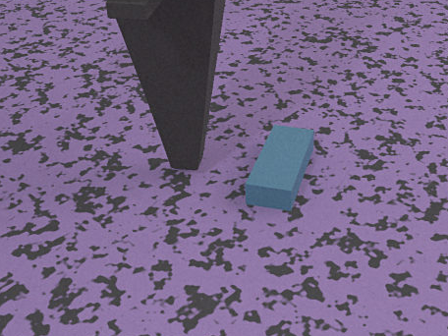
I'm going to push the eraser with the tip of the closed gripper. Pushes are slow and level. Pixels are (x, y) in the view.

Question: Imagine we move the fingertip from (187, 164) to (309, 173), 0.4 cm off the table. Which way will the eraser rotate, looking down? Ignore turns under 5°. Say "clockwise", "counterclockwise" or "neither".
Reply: counterclockwise
